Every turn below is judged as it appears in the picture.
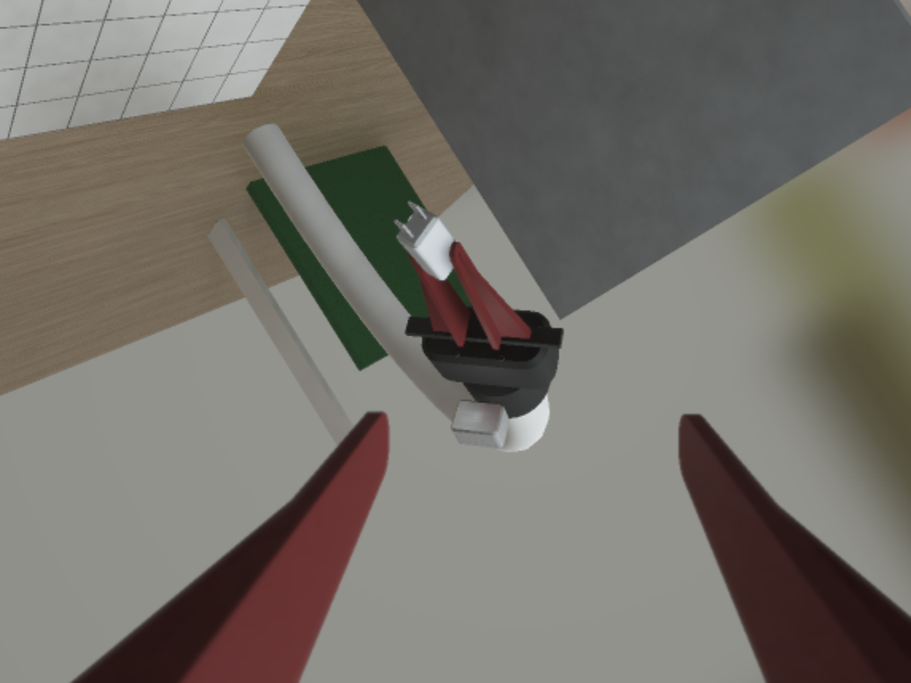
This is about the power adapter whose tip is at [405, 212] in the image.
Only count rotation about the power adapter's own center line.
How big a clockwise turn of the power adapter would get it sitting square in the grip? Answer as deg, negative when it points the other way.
-25

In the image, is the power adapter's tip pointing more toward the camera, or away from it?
Toward
